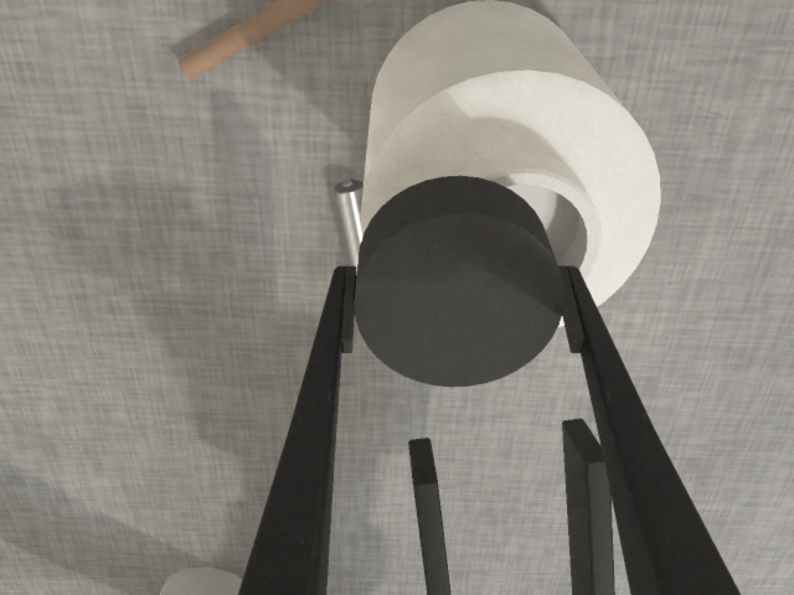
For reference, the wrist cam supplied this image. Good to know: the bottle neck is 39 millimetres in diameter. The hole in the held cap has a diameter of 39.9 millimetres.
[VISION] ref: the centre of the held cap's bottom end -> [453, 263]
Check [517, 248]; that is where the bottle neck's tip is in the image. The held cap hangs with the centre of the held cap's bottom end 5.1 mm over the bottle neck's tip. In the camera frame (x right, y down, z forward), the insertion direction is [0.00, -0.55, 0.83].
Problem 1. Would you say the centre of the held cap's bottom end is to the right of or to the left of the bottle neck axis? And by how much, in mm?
left, 14.7 mm
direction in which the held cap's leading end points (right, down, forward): [0.00, -0.55, 0.83]
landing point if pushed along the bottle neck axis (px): [452, 252]
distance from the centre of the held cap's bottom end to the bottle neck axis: 15.0 mm
